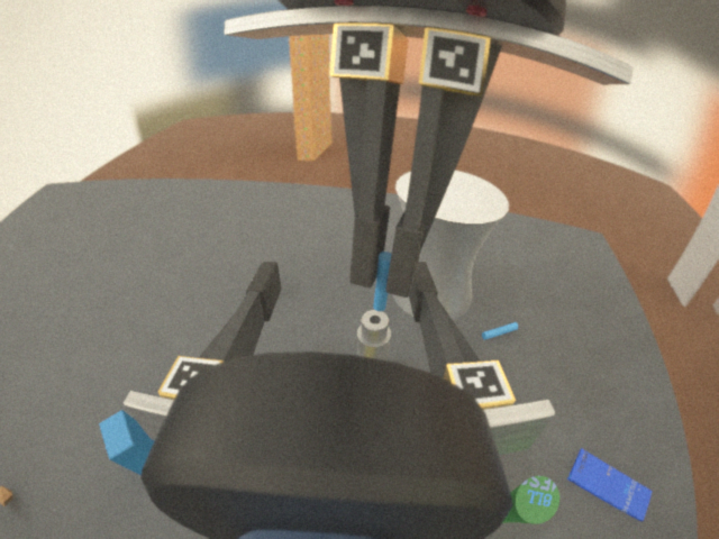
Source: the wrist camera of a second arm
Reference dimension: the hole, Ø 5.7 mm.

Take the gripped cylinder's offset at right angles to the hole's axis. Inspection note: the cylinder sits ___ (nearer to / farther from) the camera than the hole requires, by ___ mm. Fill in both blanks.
Nearer to, 7.4 mm
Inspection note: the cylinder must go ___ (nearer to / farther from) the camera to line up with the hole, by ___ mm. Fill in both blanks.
Farther from, 7.4 mm
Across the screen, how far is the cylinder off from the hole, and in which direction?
1.6 mm to the right
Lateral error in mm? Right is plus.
1.6 mm
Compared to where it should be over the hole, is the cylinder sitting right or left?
right
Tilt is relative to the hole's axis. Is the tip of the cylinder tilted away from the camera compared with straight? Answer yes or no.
yes
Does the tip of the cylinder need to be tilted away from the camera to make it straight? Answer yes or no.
no
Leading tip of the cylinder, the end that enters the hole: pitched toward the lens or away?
Away
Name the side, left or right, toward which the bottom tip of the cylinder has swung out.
left
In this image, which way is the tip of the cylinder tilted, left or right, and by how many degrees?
Left, 2.0 degrees
